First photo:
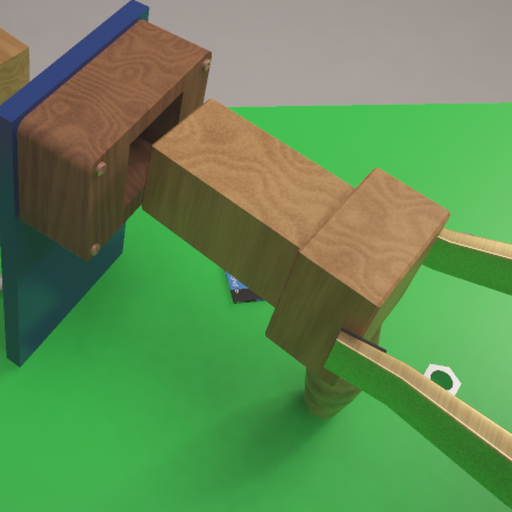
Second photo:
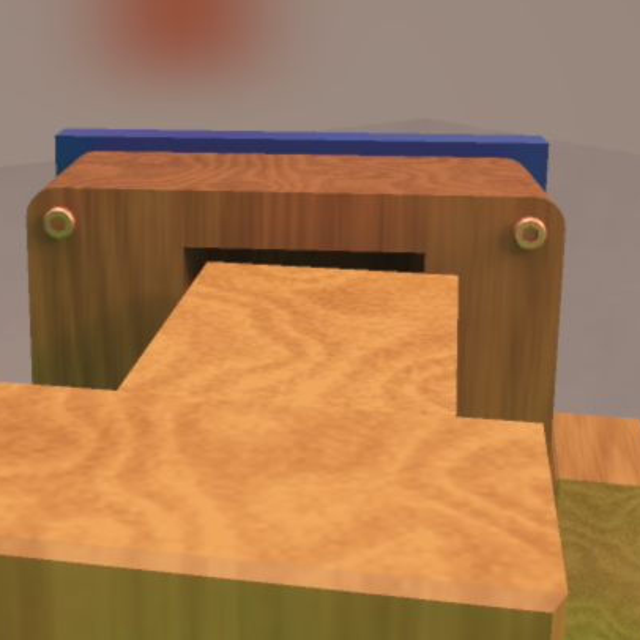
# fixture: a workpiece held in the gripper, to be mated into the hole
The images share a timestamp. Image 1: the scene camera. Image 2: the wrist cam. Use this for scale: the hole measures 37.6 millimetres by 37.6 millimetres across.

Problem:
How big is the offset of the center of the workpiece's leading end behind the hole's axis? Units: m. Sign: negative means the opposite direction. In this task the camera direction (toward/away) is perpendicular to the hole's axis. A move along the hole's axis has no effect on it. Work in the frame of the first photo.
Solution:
0.0030
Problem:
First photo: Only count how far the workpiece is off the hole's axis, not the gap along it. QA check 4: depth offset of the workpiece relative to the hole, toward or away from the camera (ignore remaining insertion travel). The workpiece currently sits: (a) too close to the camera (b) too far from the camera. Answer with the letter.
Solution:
b
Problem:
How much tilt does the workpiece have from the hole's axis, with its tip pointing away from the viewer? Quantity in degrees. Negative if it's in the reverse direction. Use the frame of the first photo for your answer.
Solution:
2
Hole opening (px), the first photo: (153, 150)
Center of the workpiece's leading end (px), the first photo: (174, 152)
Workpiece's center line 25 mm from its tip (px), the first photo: (225, 187)
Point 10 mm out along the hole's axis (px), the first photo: (174, 161)
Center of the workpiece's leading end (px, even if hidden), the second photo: (328, 382)
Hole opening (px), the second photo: (301, 364)
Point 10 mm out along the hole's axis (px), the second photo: (299, 386)
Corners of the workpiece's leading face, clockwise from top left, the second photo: (217, 267), (449, 280), (439, 495), (217, 475)
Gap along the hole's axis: 0.0071 m
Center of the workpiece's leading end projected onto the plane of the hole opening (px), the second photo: (329, 366)
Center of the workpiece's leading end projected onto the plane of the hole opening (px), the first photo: (159, 144)
